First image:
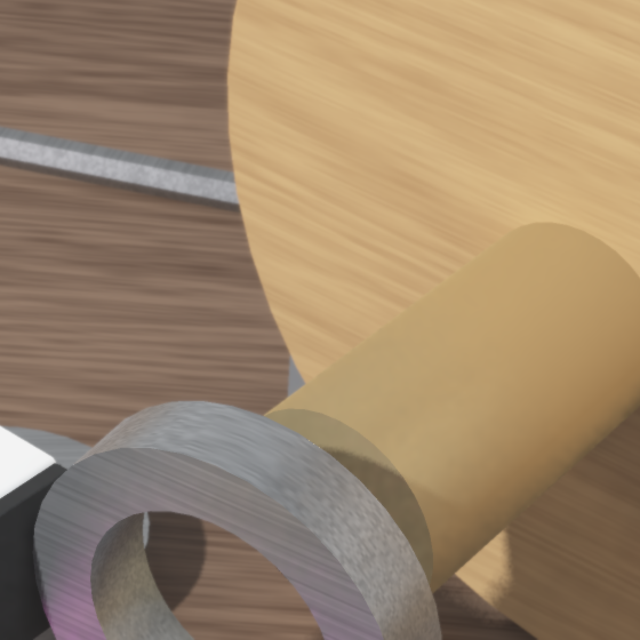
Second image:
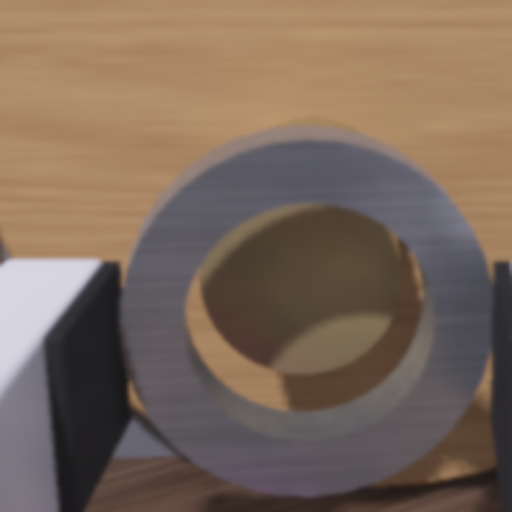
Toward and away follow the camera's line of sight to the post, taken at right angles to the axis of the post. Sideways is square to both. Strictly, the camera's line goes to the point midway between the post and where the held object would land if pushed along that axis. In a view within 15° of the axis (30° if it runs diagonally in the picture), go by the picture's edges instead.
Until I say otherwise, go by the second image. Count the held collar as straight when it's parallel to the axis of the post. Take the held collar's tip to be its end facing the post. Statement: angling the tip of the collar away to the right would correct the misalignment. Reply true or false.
true

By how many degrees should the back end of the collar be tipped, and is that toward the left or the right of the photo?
6°, toward the left.

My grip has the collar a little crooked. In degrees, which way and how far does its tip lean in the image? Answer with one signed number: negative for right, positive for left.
6°

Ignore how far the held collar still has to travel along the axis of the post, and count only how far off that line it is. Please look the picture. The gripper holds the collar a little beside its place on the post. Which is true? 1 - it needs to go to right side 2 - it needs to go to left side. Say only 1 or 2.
2

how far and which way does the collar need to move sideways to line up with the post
0.9 mm left

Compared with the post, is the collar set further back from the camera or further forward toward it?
Further forward
